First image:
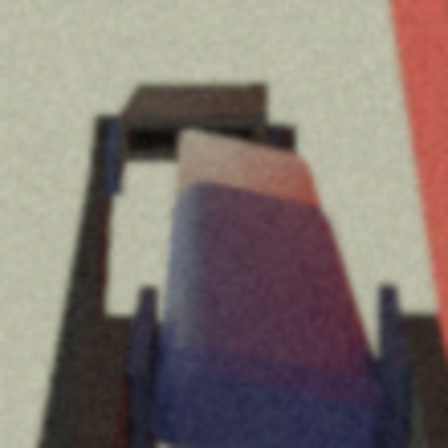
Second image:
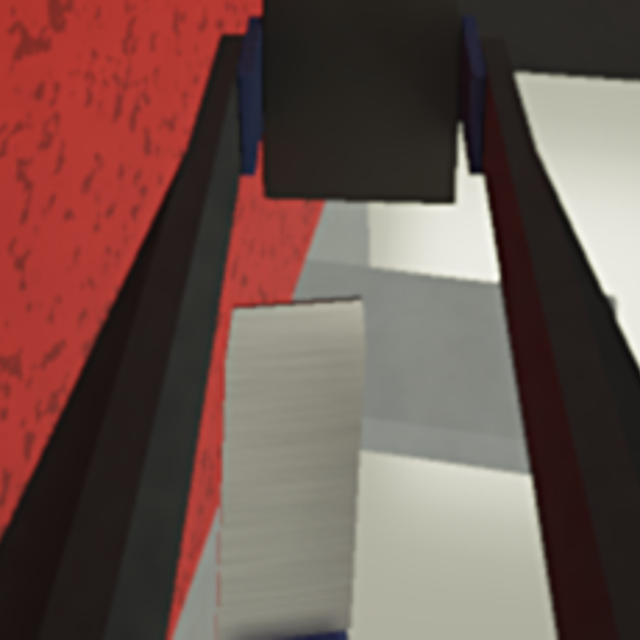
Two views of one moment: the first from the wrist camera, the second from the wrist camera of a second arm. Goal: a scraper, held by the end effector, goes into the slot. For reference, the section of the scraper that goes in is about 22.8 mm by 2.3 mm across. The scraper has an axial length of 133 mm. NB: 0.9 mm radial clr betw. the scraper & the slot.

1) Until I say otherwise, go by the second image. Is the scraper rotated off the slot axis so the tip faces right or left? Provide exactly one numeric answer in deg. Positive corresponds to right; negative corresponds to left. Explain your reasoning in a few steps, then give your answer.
Tip at [297, 302]
50 mm back along its center line: [286, 581]
If it were straight, that would be at [297, 576]
The difference has a component of 11.3 px left
At about 5.95 px/mm, that's 11.3 / 5.95 = 1.9 mm
Its rear end leans asin(1.9 / 50) = 2° that way, so its tip points right
Answer: 2
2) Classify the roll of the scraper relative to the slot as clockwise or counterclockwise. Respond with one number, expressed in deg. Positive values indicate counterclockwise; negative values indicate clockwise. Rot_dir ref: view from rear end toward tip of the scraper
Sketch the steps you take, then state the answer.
Across its tip, its midline runs from [232, 307] to [361, 298]
Matched to the slot, that would run from [233, 298] to [362, 307]
So it's rolled about 14° clockwise
Answer: -14
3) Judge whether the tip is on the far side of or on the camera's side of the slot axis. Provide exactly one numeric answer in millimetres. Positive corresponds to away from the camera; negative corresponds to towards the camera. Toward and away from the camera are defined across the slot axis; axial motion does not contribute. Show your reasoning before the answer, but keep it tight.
Tip at [297, 302], slot at [360, 188]
Gap along the axis ≈ 21.4 mm
Pushed straight in, it lands at [297, 178]
Its miss has a component of 10.1 px away from the camera
Scale that way ≈ 3.17 px/mm
Offset = 10.1 / 3.17 = 3.2 mm
Answer: 3.2
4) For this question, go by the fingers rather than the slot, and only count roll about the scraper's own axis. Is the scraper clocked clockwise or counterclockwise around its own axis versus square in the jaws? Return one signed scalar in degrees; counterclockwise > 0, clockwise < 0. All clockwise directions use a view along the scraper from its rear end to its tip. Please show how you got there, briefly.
Across its tip, its midline runs from [232, 307] to [361, 298]
Square in the fingers, that would run from [233, 298] to [362, 307]
So it's rolled about 14° clockwise
Answer: -14
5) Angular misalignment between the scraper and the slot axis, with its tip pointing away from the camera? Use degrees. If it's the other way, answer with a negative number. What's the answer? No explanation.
1
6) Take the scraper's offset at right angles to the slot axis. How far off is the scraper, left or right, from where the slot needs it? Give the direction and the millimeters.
10.0 mm left
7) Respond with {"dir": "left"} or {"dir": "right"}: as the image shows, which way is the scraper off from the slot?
{"dir": "left"}
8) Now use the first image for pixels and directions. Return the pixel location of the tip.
[242, 145]
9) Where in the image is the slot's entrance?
[192, 139]
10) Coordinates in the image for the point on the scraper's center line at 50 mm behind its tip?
[250, 211]
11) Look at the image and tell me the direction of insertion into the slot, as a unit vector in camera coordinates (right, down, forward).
[-0.01, -0.05, 1.00]
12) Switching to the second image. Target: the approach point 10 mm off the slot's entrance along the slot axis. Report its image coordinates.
[360, 248]
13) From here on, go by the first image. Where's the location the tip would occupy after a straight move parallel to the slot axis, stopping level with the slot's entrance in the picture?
[244, 127]
